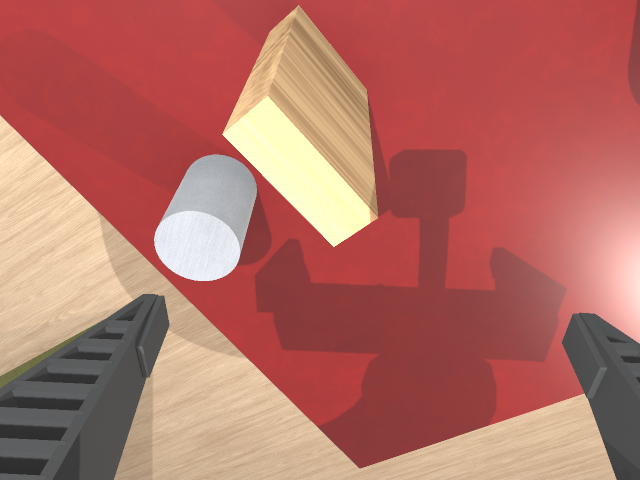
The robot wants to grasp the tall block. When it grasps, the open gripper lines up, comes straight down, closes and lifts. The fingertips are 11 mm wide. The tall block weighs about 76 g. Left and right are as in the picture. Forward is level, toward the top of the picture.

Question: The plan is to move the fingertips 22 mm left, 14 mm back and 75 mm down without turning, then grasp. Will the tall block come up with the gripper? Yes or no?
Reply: No

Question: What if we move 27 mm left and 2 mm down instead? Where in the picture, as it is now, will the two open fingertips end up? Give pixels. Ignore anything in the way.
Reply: [73, 302] and [465, 320]

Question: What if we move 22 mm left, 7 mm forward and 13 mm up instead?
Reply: [58, 320] and [498, 339]

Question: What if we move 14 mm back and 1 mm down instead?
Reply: [176, 344] and [552, 361]
